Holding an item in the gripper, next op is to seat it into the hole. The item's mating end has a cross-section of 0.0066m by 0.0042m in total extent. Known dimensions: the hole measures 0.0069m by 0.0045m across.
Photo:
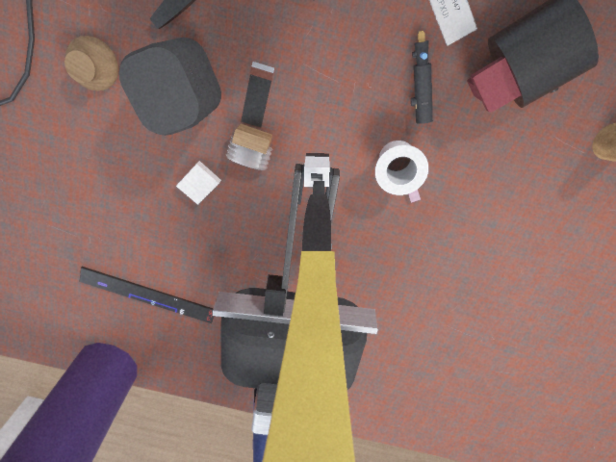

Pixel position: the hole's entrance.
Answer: [316, 177]
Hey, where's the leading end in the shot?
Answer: [319, 183]
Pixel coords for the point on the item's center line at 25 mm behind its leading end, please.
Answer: [318, 206]
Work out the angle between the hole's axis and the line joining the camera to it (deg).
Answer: 21
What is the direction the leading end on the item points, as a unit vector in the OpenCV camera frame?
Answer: [0.04, -0.57, 0.82]
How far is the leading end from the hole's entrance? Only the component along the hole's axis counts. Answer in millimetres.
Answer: 2 mm
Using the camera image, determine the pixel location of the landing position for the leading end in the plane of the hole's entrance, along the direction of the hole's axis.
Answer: [319, 182]
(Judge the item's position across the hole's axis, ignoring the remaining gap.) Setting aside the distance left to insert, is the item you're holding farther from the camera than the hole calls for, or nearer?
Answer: Farther
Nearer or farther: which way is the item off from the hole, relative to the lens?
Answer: Farther
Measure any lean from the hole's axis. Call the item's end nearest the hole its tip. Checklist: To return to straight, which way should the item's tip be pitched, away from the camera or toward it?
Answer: The tip should be pitched 6° away from the camera.
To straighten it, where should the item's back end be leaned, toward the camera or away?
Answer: It should be leaned toward the camera.
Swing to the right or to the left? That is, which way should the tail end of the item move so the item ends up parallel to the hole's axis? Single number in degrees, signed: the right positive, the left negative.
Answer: 0
